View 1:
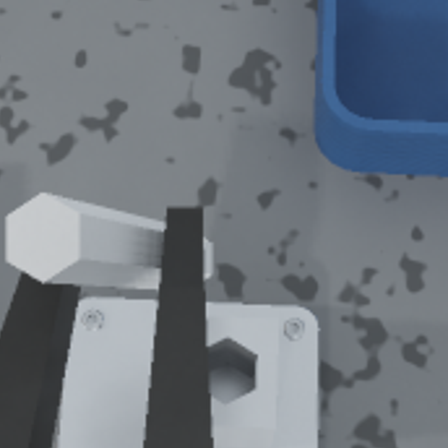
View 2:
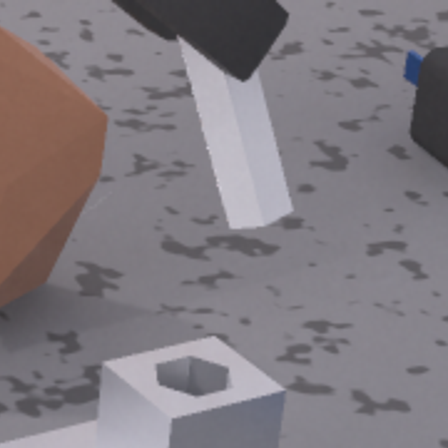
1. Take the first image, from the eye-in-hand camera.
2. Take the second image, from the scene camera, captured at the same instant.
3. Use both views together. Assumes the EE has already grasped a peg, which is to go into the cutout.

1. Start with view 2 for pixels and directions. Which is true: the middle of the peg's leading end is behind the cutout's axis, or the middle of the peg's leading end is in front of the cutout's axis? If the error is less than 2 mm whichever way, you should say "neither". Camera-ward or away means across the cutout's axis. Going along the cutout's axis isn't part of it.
behind
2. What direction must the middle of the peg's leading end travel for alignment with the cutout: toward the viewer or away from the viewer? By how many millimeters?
toward, 15 mm
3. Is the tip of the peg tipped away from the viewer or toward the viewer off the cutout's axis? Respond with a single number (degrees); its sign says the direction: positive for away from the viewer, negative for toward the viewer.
-1.9
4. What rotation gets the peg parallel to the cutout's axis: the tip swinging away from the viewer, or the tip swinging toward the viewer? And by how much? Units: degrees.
away, 1.9°
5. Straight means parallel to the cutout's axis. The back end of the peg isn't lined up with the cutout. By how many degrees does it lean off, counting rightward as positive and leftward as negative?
-20.4°
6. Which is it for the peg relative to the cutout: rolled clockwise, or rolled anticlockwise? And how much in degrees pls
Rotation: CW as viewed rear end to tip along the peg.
anticlockwise, 2.0°
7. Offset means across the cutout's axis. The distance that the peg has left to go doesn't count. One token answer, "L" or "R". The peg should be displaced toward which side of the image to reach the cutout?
L
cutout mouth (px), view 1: (226, 370)
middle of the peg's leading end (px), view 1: (185, 259)
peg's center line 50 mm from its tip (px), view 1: (81, 243)
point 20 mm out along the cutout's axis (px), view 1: (227, 345)
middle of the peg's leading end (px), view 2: (259, 213)
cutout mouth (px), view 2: (193, 376)
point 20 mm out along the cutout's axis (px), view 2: (207, 253)
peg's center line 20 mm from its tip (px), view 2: (226, 87)
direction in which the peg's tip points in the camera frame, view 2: [0.28, 0.83, 0.48]
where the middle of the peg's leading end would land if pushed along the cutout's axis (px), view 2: (244, 334)
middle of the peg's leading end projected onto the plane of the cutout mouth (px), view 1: (188, 291)
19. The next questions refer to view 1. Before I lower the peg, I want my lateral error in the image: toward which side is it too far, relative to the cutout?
The left.
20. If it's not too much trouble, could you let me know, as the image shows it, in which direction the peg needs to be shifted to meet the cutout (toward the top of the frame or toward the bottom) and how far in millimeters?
Toward the bottom of the frame, 15 mm
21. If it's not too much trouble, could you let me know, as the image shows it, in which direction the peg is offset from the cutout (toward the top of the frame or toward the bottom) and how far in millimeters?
Toward the top of the frame, 15 mm
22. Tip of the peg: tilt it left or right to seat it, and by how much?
Left by 14.4°
